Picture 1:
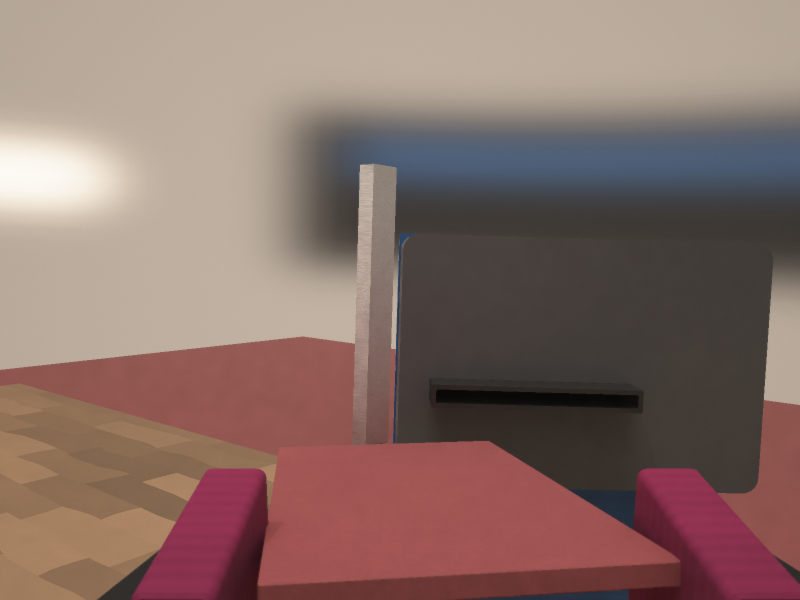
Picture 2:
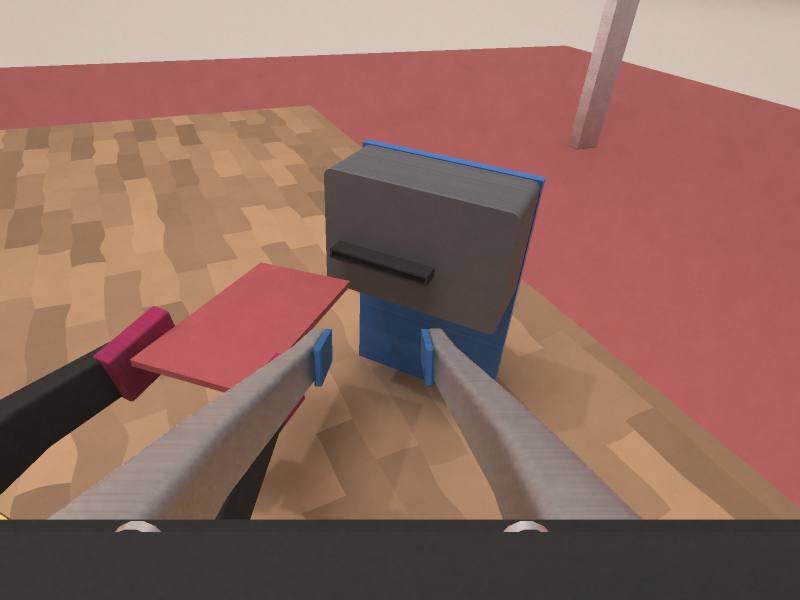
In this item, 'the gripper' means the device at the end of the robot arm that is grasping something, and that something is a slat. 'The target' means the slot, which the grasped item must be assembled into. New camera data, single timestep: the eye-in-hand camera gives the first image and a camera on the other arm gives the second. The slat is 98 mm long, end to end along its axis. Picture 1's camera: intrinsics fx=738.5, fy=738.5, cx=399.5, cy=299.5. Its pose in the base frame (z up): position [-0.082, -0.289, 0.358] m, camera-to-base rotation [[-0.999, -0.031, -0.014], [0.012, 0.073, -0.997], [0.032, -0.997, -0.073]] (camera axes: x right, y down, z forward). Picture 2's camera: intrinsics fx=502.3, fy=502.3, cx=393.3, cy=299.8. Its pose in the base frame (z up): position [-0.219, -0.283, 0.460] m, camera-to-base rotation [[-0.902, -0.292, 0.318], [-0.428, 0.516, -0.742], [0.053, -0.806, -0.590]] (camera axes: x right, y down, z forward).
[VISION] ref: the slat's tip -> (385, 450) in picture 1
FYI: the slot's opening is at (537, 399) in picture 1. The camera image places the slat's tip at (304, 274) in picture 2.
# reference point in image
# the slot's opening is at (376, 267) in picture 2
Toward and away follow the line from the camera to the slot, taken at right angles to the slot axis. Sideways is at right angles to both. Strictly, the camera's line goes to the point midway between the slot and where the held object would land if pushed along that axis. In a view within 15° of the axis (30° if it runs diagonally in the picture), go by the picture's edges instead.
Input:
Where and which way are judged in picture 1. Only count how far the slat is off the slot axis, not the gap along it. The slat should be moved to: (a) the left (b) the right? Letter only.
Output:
b
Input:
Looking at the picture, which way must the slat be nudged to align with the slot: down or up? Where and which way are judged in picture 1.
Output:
Up
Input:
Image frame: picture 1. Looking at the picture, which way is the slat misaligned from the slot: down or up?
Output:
Down
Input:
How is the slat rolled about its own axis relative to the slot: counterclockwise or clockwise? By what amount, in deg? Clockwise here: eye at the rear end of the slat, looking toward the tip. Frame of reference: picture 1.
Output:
2° counterclockwise
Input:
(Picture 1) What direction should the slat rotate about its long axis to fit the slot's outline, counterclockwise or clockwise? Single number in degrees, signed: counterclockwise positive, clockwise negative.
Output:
-2
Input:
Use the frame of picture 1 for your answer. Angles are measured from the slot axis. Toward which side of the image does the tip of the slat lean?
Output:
Left
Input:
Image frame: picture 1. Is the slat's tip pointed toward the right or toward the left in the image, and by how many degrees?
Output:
Toward the left, 7°
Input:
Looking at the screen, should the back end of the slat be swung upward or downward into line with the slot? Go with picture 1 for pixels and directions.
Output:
downward
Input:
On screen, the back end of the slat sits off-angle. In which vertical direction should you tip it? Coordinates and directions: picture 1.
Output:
Down
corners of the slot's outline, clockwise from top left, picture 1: (436, 389), (639, 395), (638, 408), (435, 402)
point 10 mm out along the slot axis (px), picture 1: (545, 407)
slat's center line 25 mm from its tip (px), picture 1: (399, 469)
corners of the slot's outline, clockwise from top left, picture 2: (332, 250), (424, 278), (424, 284), (332, 256)
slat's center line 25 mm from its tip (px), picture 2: (282, 294)
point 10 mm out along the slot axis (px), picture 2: (367, 276)
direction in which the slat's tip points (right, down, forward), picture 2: [0.31, -0.46, 0.83]
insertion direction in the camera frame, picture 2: [0.43, -0.52, 0.74]
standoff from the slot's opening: 8.2 mm
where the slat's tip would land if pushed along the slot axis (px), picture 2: (312, 267)
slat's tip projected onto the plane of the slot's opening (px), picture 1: (386, 441)
